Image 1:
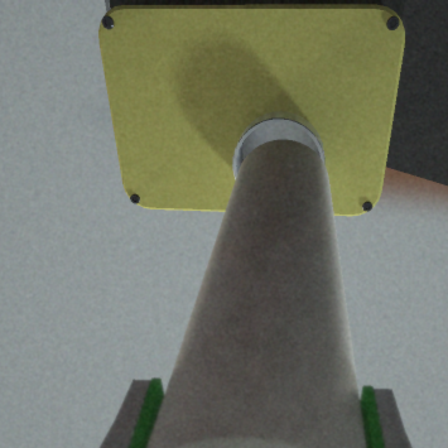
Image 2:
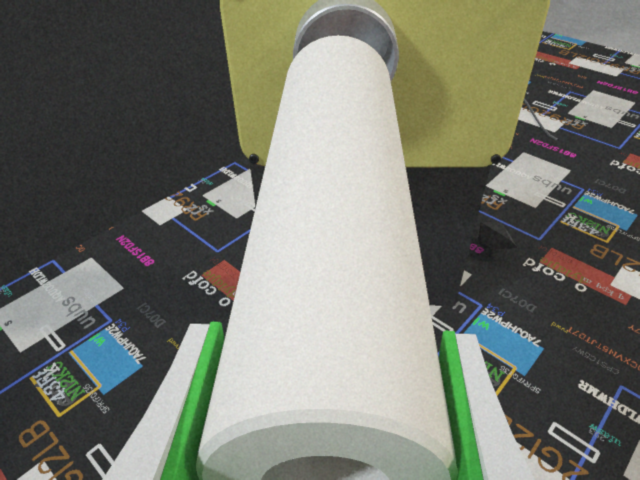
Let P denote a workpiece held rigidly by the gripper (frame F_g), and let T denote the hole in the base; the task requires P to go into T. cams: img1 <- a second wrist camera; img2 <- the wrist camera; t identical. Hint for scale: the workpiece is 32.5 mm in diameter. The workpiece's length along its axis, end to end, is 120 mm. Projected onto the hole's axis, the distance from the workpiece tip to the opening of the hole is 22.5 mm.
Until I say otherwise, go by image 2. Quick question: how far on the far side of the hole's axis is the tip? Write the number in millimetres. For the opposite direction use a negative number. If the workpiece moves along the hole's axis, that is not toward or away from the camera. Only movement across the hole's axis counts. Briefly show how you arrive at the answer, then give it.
Image 2: tip at [337, 89], hole at [345, 60]
Image 1: tip at [282, 186], hole at [278, 167]
Let g be the gap along the axis, d the offset away from image 2's camera, and s the offset to the right in image 2
s ≈ -2.6 mm
In image 2 it looks 8.5 mm out along the axis: 0.38 g + 0.92 d + 0.02 s = 8.5
In image 1 it looks 6.2 mm out along the axis: 0.29 g - 0.94 d + 0.16 s = 6.2
Solving: g = 22.6 mm, d = -0.1 mm
=> -0.1
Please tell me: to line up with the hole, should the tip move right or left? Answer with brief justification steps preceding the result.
Tip at [337, 89], hole at [345, 60]
Gap along the axis ≈ 22.5 mm
Pushed straight in, it lands at [338, 59]
Its miss has a component of 7.6 px left
Scale that way ≈ 2.9 px/mm
Offset = 7.6 / 2.9 = 2.6 mm
=> Right
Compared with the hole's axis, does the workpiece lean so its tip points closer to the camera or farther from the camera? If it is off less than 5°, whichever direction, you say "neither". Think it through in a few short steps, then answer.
If it were straight, the workpiece would be seen about 26° from end-on
It's seen about 23° from end-on
Its back end leans 26 - 23 = 3° closer to the camera, so its tip points farther from the camera
=> neither
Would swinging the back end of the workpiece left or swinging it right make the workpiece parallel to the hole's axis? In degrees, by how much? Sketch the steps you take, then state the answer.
Tip at [337, 89]
50 mm back along its center line: [335, 177]
If it were straight, that would be at [337, 184]
The difference has a component of 2.2 px left
At about 4.26 px/mm, that's 2.2 / 4.26 = 0.5 mm
Its back end leans asin(0.5 / 50) = 1° that way, so its tip points right
=> 1° right
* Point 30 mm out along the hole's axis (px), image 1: [273, 193]
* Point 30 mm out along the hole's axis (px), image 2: [346, 100]
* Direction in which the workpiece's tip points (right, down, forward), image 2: [0.03, -0.64, 0.77]
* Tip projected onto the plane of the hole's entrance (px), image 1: [285, 167]
